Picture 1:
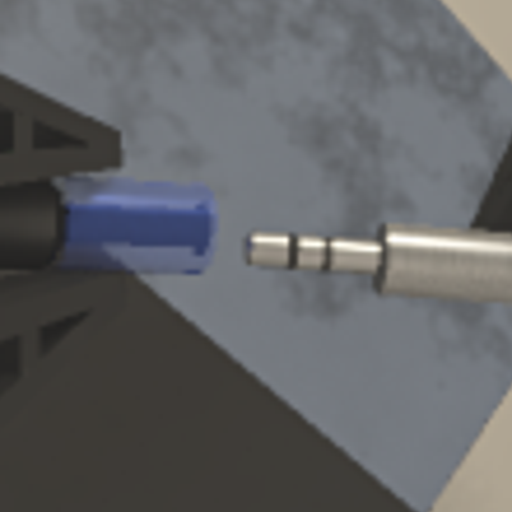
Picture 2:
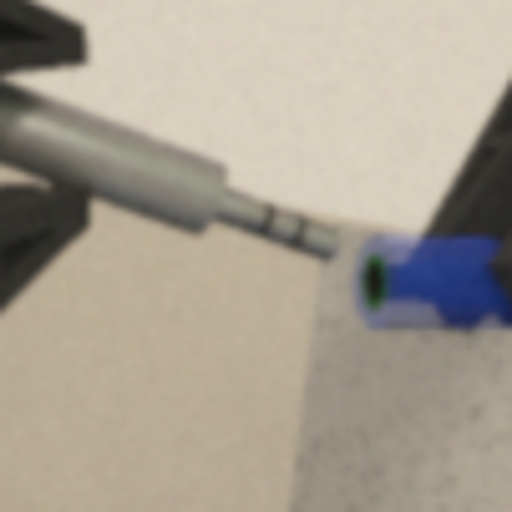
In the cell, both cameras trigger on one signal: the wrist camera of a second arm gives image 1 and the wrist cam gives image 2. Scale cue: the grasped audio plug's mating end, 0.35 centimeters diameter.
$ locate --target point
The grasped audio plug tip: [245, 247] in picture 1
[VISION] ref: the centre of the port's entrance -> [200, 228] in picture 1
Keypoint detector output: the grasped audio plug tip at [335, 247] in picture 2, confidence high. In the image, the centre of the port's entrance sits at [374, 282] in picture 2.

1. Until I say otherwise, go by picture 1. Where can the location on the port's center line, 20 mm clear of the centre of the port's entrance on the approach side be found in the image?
[371, 235]
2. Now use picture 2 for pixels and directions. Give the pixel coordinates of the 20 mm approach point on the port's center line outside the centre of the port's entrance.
[183, 278]
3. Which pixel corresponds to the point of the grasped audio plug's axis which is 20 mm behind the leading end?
[151, 178]
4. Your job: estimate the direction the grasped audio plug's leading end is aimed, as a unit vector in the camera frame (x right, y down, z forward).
[0.85, 0.39, 0.35]
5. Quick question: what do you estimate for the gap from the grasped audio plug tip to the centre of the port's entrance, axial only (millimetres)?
3.6 mm
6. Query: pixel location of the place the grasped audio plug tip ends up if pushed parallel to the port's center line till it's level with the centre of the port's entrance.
[367, 248]
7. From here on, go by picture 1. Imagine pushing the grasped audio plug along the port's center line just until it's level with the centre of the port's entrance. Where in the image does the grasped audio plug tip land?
[211, 246]
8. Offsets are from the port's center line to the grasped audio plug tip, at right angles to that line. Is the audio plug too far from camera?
No
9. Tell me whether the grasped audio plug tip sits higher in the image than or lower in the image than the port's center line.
Lower
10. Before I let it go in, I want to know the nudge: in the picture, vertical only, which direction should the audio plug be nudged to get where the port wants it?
Up
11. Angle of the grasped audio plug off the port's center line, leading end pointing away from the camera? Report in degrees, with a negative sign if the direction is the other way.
17
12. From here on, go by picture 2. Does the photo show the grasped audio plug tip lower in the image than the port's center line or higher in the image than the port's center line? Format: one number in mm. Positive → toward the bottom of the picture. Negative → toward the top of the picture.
-3.3
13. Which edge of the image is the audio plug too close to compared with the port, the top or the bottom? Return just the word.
top
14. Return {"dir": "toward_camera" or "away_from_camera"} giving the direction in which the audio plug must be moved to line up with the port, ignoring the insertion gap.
{"dir": "toward_camera"}
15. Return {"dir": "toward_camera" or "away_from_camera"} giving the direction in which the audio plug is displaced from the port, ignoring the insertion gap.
{"dir": "away_from_camera"}
